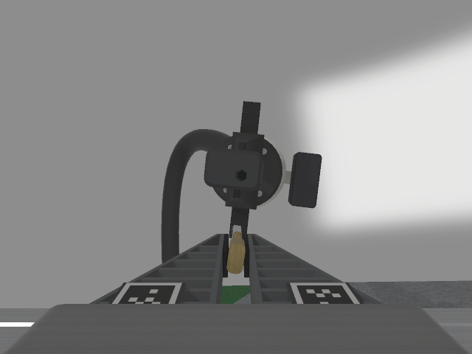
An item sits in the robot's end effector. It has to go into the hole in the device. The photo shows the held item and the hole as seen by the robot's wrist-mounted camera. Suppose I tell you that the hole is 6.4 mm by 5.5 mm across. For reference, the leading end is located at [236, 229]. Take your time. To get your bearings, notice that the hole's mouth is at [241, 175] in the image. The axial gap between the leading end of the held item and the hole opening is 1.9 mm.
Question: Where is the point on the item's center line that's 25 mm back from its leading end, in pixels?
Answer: [236, 239]

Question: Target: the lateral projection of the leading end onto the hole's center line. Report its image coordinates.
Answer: [240, 175]

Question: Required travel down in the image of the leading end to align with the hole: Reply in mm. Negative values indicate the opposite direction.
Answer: -29.4

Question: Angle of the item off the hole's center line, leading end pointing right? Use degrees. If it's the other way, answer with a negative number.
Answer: -5

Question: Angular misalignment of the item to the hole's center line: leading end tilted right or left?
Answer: left

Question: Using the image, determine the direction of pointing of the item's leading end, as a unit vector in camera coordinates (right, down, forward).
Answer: [0.00, 0.00, 1.00]

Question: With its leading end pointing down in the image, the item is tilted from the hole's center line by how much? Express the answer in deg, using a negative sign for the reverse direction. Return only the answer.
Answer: 0

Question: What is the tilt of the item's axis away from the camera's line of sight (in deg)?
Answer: 10

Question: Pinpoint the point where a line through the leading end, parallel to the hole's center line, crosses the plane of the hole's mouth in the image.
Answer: [236, 229]

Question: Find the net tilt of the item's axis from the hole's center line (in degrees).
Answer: 5
